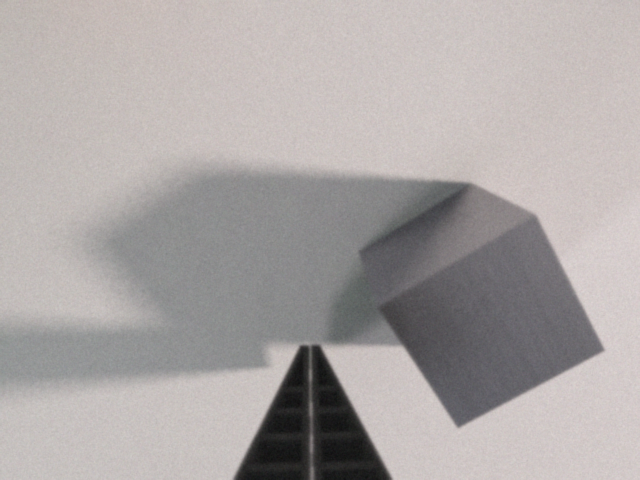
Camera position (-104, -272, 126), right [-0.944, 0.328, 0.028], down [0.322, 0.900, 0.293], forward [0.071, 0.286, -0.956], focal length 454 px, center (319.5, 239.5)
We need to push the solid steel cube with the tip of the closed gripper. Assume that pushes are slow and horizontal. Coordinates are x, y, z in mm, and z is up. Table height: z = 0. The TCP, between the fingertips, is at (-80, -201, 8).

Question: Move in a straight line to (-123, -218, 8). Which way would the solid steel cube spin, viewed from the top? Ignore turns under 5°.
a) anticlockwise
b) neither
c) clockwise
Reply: c

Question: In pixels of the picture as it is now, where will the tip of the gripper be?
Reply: (436, 267)

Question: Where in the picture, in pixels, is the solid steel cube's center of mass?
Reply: (465, 294)

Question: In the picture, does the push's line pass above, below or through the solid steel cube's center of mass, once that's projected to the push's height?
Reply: Above it
